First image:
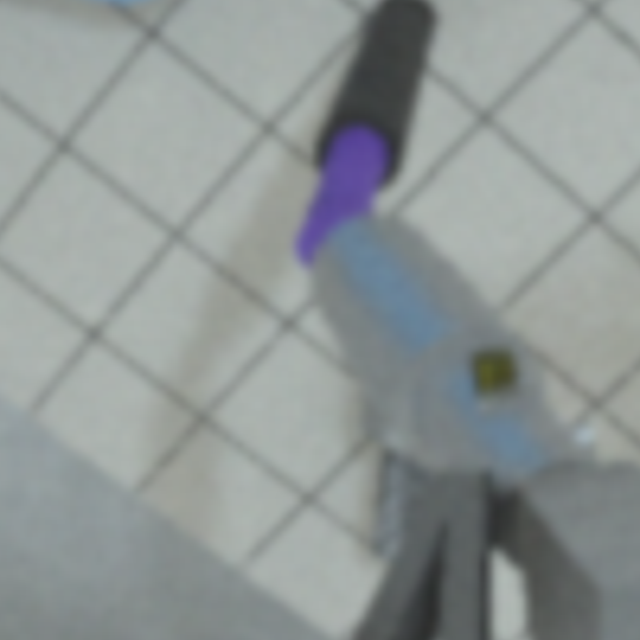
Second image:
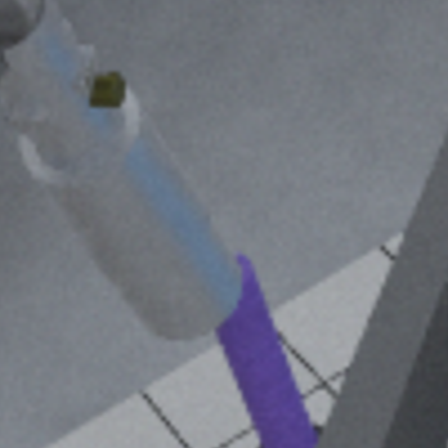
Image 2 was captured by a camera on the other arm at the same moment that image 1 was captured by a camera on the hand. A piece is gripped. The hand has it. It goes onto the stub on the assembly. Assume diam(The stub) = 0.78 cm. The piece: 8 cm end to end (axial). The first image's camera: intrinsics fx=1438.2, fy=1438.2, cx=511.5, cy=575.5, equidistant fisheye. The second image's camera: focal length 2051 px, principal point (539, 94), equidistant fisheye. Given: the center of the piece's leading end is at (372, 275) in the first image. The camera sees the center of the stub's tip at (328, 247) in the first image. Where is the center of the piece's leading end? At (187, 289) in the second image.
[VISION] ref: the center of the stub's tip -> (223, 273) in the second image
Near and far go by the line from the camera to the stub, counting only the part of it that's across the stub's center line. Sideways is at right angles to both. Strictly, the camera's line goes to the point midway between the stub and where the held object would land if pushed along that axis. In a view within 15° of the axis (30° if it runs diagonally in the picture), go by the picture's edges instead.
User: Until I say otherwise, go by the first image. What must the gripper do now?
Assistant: Tilt the piece's tail end 16 deg to the left and 9 deg away from the viewer, pivoting on its leading end. Move the piece 6 mm to the left and 1 mm toward the viewer. Then push it straight on.
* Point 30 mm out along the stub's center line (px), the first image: (293, 356)
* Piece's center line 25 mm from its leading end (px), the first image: (428, 348)
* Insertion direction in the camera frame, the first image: [0.00, -0.56, 0.83]
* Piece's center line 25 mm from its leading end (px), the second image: (123, 195)
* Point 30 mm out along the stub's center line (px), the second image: (157, 99)
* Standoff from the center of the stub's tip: 2 mm
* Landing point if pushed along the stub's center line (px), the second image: (193, 302)
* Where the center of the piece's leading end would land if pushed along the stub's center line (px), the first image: (374, 267)

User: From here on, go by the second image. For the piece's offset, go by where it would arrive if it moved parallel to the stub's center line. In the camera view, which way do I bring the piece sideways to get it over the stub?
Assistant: To the right

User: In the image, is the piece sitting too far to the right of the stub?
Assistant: No

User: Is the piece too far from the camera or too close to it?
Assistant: Too close to the camera, by 3 mm.

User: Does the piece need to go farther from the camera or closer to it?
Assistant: Farther from the camera, by 3 mm.

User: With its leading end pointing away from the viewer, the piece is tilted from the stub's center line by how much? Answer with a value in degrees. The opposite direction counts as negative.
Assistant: 17

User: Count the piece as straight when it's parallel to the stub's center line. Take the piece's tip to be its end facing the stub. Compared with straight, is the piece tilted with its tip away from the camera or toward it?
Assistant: It's tilted with its tip away from the camera.
